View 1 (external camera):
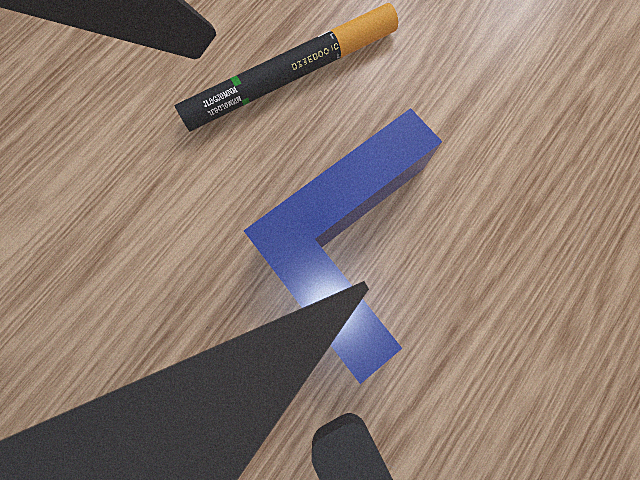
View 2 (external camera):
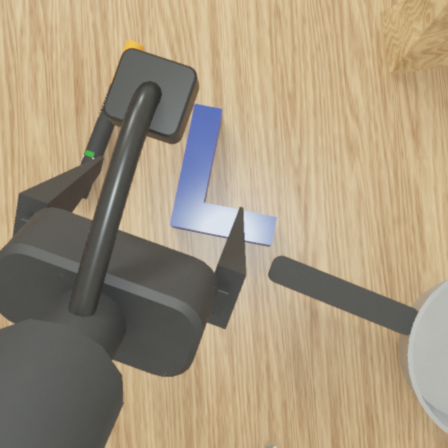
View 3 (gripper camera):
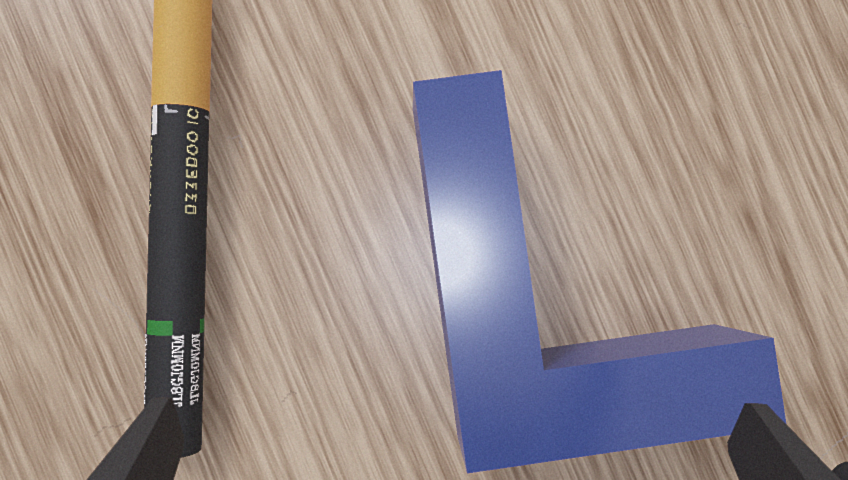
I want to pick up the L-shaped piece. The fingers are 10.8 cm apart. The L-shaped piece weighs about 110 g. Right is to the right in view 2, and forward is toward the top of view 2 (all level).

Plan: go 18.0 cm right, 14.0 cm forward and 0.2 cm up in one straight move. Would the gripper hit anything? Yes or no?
No
